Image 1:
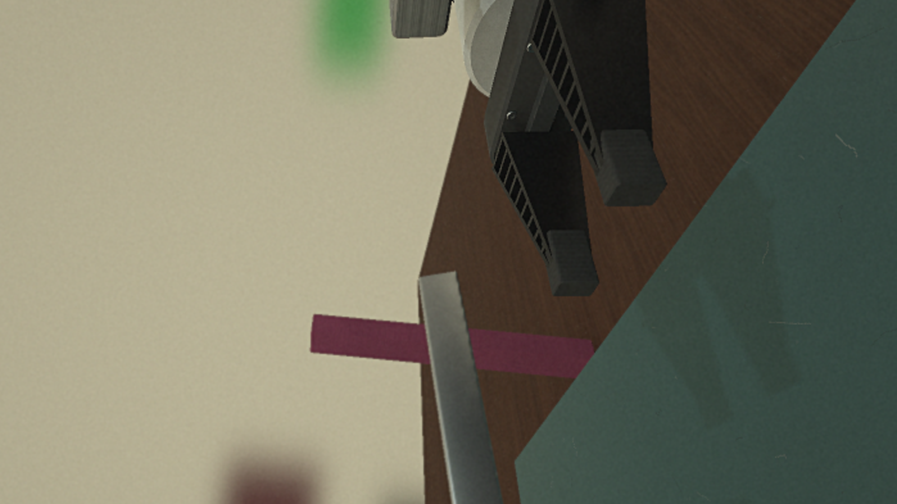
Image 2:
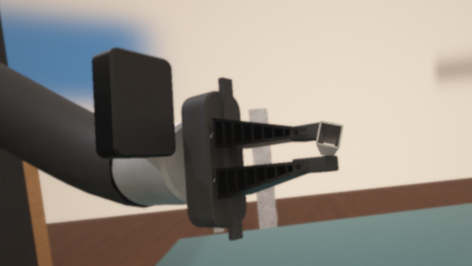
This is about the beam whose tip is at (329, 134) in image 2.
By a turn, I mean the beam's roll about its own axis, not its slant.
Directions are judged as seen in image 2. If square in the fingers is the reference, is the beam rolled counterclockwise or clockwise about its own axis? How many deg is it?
15 degrees clockwise
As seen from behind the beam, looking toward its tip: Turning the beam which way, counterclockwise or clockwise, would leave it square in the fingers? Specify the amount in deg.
15 degrees clockwise
